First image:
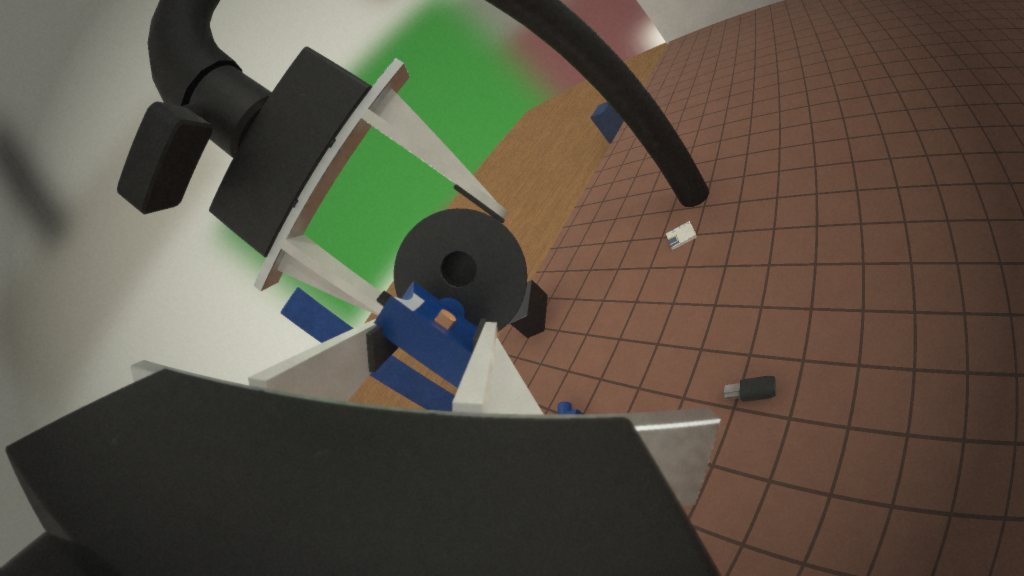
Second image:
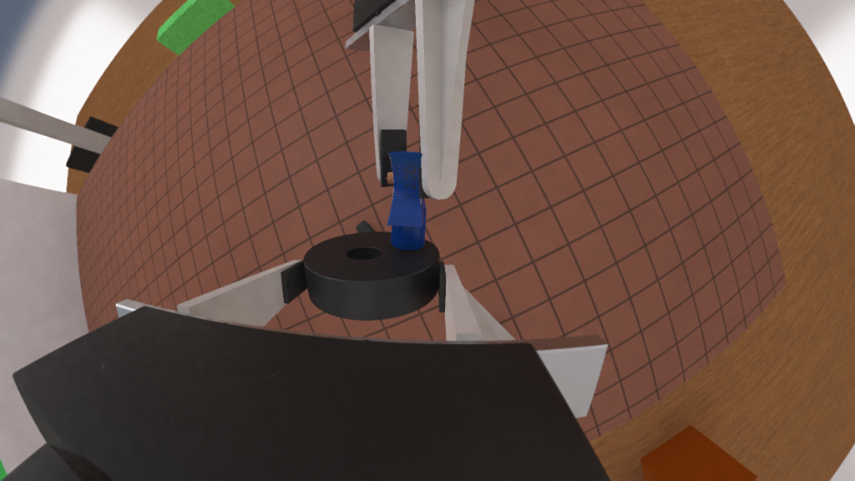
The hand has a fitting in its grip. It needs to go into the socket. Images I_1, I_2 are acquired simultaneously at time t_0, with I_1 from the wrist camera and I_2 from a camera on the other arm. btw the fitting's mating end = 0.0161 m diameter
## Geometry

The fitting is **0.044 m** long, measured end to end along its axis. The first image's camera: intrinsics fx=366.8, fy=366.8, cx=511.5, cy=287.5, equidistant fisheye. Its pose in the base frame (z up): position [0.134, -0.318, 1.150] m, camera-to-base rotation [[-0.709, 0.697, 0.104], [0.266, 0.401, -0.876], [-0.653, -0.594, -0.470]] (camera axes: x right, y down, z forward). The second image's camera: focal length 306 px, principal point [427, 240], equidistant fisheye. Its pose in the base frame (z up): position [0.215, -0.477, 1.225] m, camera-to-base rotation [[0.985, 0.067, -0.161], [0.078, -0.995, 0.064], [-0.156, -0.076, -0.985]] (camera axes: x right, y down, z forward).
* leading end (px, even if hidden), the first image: [448, 314]
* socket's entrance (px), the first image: [458, 269]
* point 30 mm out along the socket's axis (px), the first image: [446, 276]
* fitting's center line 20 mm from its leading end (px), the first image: [440, 326]
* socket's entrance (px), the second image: [364, 252]
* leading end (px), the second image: [407, 244]
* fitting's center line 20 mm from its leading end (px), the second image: [409, 203]
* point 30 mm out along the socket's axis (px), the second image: [361, 188]
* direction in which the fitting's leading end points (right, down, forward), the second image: [-0.05, 0.95, 0.30]
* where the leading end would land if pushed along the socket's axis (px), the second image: [407, 247]
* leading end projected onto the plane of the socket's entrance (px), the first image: [449, 313]
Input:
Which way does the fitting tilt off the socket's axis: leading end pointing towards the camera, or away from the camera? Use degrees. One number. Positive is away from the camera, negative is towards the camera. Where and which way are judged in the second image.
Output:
-1
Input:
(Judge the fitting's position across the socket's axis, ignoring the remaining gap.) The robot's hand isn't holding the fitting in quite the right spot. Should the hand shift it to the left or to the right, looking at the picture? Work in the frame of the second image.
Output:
It should shift it to the left.
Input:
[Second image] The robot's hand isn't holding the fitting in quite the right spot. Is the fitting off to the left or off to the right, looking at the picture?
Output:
It's off to the right.
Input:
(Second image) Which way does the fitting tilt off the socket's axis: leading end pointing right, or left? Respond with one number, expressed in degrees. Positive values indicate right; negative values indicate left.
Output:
-2
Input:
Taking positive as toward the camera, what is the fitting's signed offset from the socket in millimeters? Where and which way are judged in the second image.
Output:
-5.2 mm
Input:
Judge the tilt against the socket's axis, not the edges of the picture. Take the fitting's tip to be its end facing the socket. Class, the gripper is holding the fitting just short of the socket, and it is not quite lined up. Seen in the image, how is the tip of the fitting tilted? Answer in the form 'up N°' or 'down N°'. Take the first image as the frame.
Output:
up 3°
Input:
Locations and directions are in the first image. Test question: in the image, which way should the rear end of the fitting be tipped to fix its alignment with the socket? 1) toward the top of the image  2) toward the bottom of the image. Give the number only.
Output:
1
